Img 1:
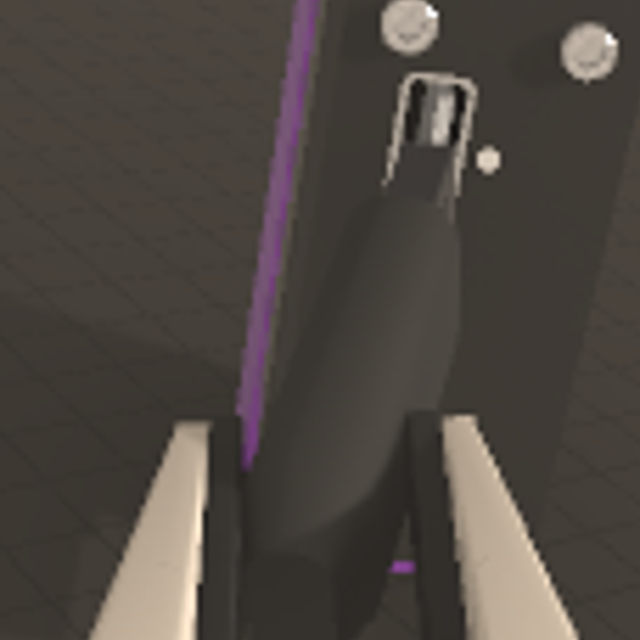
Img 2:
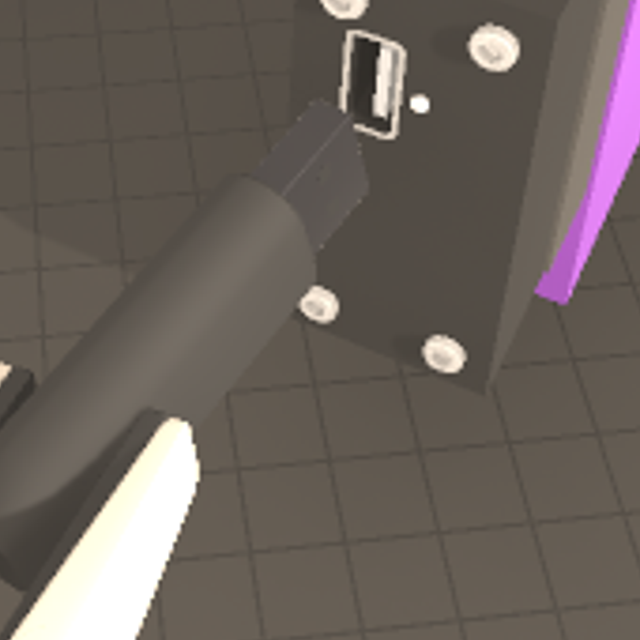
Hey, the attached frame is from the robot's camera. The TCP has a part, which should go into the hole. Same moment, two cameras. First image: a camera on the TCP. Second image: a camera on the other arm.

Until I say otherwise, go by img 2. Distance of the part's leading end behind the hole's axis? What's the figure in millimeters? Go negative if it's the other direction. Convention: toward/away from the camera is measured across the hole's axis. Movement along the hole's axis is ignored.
2.0
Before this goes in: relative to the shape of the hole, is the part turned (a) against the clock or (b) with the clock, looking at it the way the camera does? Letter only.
a
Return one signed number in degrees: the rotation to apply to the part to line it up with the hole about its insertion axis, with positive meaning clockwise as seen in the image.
10
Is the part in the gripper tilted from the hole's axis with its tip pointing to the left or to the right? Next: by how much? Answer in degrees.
8 degrees right
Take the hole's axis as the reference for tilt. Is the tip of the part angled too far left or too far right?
Too far right
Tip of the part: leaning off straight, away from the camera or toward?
Toward
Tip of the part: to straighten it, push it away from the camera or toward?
Away
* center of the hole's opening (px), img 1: (428, 150)
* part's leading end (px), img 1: (429, 202)
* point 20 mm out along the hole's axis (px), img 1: (441, 240)
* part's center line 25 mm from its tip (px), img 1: (373, 367)
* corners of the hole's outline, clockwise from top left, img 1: (411, 78), (469, 86), (444, 219), (387, 211)
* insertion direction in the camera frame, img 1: [-0.05, -0.50, 0.86]
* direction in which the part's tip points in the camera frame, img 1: [0.17, -0.61, 0.77]
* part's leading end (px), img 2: (344, 143)
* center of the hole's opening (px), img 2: (371, 85)
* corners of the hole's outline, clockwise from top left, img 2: (352, 32), (400, 49), (390, 136), (344, 119)
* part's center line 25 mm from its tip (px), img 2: (192, 322)
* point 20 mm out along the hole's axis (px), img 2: (290, 216)
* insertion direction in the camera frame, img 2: [0.45, -0.60, 0.67]
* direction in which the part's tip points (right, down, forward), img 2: [0.61, -0.65, 0.46]
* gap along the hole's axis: 6.9 mm
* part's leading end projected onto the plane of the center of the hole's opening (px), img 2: (371, 100)
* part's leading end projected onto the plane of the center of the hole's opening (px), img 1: (424, 172)
